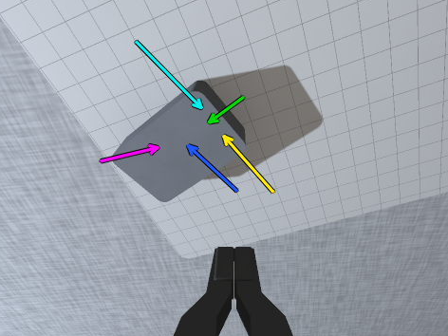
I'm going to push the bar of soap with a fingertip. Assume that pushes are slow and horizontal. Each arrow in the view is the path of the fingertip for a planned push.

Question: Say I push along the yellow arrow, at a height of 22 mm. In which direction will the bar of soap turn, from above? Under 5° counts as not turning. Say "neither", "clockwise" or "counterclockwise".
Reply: counterclockwise
